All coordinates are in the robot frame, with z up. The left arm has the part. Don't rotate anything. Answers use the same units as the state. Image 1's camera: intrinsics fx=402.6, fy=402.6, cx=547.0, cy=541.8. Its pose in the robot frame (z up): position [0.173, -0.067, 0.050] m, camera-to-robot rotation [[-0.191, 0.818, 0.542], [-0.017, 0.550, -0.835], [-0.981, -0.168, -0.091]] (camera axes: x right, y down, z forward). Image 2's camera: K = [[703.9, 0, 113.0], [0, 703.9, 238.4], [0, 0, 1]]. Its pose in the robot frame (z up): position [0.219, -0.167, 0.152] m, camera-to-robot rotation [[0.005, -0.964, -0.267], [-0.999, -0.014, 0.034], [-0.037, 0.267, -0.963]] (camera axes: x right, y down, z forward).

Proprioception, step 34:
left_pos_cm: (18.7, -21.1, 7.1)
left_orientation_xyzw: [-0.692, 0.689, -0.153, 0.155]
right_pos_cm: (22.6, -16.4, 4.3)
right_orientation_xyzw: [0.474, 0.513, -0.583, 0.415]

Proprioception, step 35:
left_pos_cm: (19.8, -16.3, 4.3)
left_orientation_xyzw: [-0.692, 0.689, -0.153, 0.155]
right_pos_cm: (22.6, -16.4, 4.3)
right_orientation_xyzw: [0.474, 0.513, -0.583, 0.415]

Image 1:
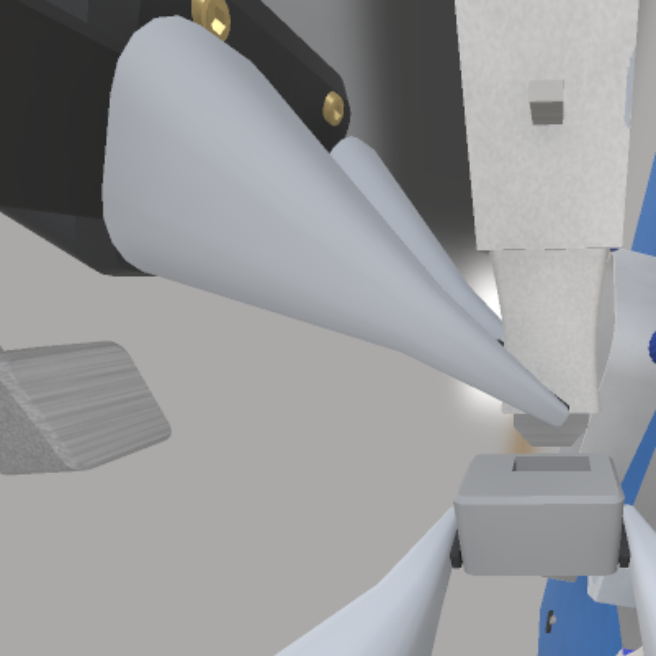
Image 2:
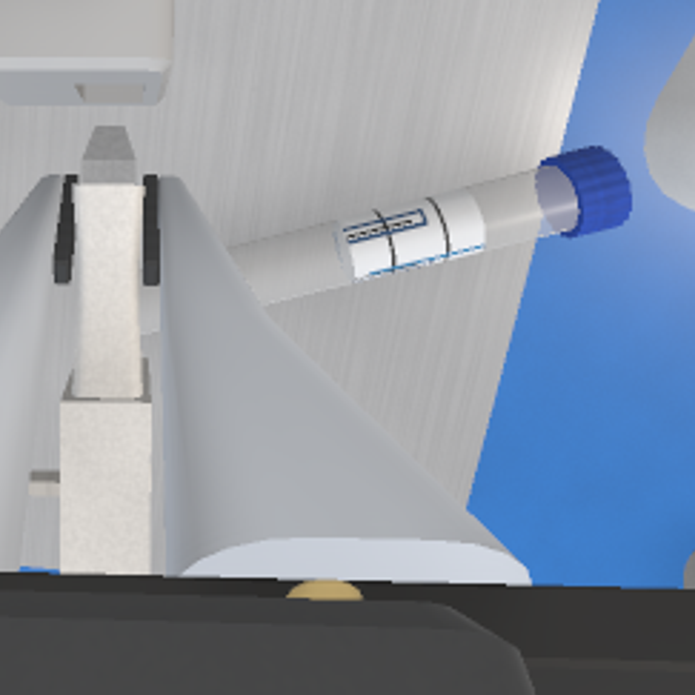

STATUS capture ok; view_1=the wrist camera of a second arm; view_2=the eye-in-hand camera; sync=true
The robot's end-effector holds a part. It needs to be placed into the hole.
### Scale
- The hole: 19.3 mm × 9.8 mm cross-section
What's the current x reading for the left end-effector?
19.8 cm
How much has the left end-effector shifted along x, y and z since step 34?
(1.1, 4.8, -2.8)
